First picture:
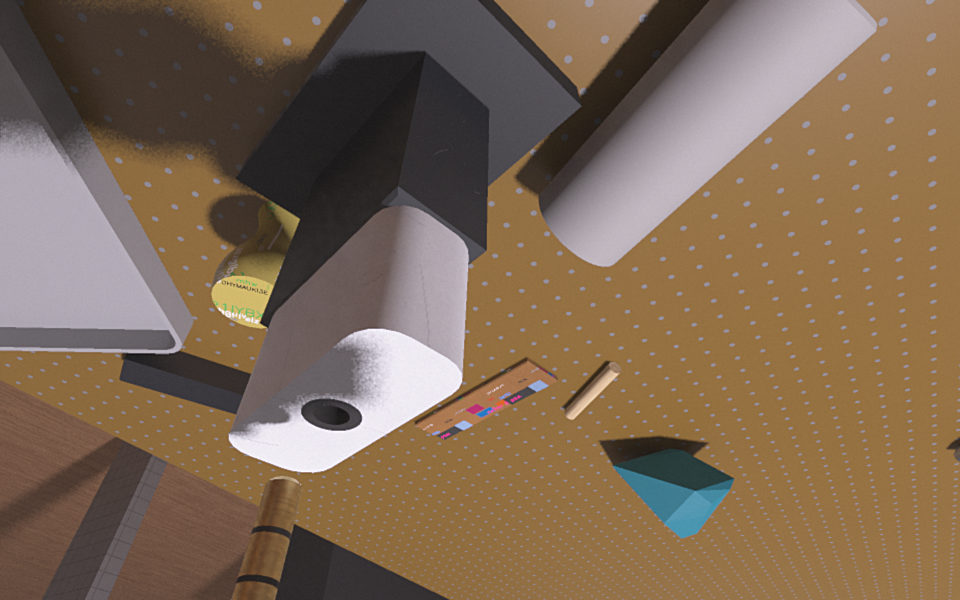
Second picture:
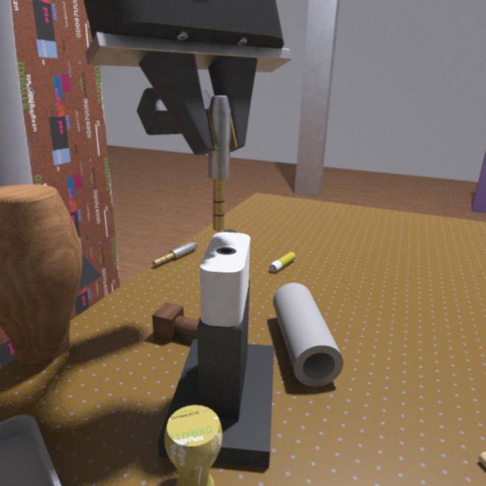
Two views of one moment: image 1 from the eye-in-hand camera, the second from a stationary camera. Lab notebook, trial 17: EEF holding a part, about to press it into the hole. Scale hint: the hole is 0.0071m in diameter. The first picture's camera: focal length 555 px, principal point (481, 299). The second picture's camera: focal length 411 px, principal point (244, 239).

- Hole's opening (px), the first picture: (332, 415)
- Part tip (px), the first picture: (285, 481)
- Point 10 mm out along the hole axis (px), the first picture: (320, 462)
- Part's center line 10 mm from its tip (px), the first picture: (270, 539)
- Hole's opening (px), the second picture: (226, 251)
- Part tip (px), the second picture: (218, 230)
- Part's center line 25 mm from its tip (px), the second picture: (218, 186)
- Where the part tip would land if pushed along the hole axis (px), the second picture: (218, 253)
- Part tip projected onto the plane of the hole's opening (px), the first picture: (304, 414)
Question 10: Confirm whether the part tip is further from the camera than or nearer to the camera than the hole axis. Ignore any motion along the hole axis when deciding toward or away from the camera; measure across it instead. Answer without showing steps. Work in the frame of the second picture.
Nearer
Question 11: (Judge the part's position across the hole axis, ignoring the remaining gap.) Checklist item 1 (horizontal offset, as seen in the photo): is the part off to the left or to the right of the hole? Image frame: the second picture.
Left
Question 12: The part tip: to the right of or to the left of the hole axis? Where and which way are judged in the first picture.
Left
